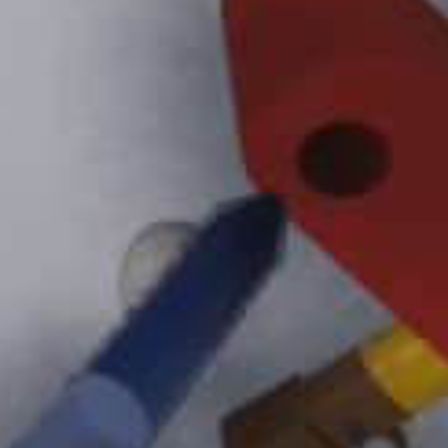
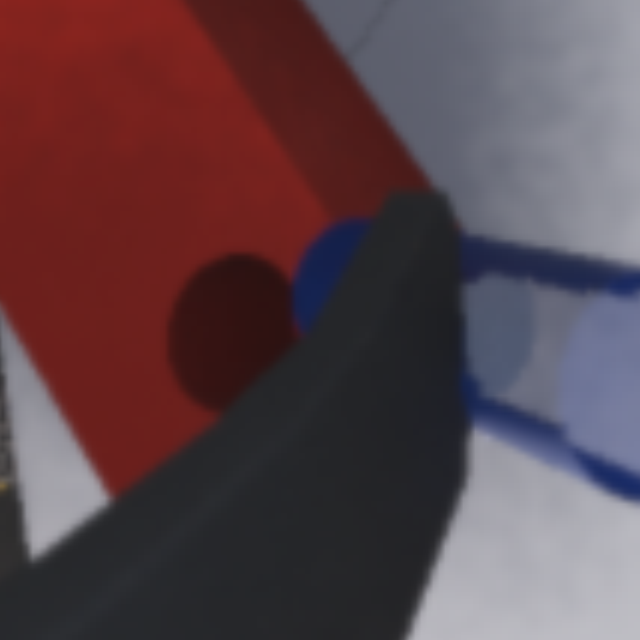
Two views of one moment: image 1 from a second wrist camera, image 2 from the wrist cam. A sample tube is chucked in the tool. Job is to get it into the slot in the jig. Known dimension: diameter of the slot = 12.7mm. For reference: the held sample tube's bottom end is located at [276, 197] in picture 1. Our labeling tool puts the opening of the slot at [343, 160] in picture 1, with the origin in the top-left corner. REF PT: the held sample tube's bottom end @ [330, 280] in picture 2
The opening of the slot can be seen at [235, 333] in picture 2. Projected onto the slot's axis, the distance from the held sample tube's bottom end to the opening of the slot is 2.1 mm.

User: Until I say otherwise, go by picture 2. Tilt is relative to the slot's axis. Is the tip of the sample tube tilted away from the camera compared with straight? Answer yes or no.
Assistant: yes
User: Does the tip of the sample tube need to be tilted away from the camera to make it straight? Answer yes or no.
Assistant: no
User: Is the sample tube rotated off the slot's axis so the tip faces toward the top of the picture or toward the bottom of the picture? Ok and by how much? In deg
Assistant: up, 6.2°
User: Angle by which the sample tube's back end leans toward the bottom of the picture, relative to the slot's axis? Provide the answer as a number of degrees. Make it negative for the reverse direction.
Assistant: 6.2
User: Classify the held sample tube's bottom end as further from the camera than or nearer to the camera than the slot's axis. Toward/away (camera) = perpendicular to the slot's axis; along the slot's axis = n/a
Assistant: nearer
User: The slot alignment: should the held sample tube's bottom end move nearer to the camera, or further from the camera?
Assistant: further
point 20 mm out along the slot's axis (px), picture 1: [370, 256]
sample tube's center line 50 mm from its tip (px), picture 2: [497, 334]
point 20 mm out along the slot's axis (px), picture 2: [148, 352]
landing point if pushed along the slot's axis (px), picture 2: [338, 279]
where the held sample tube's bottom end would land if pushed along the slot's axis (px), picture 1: [275, 188]
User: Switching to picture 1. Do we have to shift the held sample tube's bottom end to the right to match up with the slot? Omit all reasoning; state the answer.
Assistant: yes
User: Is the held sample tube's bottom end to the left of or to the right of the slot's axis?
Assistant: left
